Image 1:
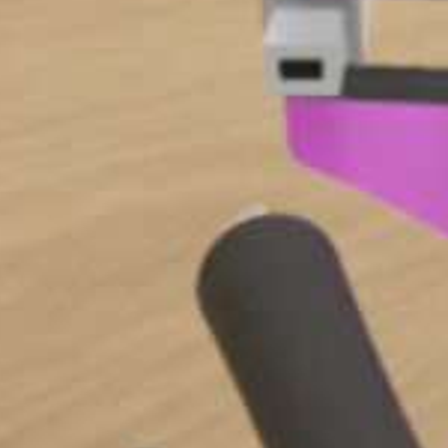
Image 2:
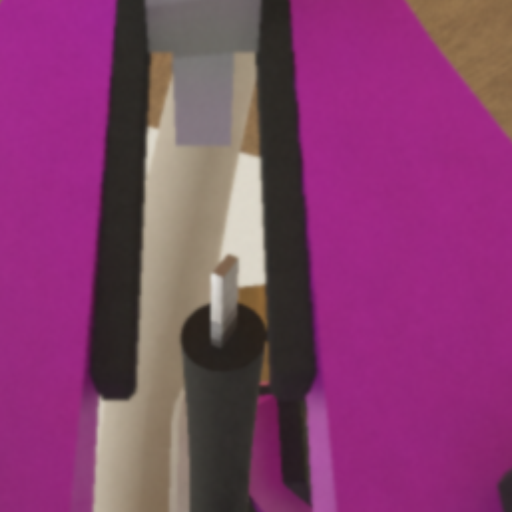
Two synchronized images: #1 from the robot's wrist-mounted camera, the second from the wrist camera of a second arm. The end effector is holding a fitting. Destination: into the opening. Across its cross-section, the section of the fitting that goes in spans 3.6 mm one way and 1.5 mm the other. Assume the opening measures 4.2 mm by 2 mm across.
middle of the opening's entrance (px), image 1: (301, 69)
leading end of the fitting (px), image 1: (244, 224)
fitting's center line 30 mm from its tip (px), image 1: (330, 424)
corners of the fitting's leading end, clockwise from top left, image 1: (218, 231), (258, 202), (269, 217), (230, 245)
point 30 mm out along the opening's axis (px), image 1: (266, 202)
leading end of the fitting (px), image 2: (225, 265)
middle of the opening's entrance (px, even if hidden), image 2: (203, 113)
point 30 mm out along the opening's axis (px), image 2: (203, 291)
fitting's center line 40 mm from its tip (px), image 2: (219, 493)
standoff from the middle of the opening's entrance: 28.2 mm
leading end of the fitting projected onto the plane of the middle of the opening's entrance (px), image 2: (231, 94)
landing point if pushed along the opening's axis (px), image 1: (280, 97)
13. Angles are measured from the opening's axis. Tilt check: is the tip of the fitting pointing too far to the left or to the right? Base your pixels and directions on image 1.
left
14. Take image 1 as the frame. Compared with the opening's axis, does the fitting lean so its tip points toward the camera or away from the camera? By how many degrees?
away, 6°
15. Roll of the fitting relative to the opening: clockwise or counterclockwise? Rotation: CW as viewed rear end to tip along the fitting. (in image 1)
counterclockwise
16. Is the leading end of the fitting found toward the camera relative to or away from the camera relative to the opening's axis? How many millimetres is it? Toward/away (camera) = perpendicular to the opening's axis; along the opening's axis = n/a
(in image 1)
away, 3.0 mm
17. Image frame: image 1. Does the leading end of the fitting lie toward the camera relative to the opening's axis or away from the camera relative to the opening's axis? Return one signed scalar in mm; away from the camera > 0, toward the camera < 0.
3.0
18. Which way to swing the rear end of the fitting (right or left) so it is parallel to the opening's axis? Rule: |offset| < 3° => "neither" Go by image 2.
neither
